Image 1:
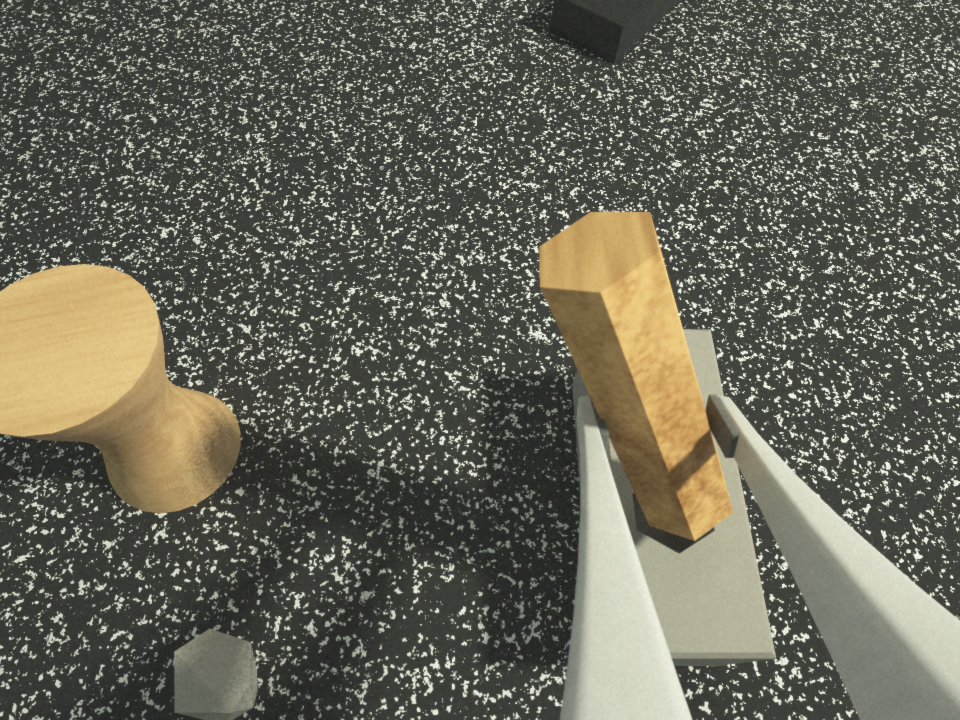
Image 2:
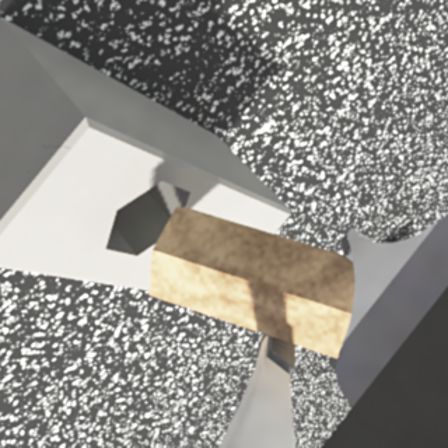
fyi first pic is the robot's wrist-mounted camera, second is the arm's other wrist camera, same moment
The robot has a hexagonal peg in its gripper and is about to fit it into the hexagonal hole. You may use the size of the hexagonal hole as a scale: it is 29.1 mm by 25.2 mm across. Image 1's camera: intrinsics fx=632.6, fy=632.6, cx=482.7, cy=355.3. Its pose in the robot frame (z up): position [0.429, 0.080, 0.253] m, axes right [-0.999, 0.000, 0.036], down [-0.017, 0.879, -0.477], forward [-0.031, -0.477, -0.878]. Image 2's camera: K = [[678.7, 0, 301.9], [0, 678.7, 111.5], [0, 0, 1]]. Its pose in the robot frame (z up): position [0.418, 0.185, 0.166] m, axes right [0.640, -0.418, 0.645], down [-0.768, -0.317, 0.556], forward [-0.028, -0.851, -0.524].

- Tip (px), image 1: (686,499)
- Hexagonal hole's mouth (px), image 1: (672,507)
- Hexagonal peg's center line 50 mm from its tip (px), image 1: (649,397)
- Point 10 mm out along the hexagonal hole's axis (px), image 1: (682,499)
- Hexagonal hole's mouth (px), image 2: (149,219)
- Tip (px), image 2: (172,250)
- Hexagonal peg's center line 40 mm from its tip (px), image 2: (307,293)
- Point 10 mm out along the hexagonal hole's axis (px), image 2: (167,242)
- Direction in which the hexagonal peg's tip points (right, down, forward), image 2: [-0.94, -0.24, 0.23]
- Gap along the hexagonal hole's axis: 13 mm
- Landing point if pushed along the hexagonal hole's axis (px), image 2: (147,219)
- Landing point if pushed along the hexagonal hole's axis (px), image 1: (673,510)
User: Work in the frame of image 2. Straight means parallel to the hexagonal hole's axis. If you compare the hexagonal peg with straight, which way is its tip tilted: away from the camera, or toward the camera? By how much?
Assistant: Toward the camera, 8 degrees
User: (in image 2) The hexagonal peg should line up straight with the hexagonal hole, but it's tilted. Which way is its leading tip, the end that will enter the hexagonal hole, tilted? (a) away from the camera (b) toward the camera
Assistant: b
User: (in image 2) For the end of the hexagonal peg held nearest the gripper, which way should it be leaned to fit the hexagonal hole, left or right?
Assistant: left
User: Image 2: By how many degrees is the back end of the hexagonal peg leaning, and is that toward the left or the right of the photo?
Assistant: 30°, toward the right.
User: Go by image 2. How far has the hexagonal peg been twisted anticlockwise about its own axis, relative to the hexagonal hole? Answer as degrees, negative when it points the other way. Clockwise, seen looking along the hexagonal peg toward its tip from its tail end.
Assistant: 0
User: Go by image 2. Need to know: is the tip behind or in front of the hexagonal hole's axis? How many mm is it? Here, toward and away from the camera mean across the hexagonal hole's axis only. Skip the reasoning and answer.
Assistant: In front, 1 mm
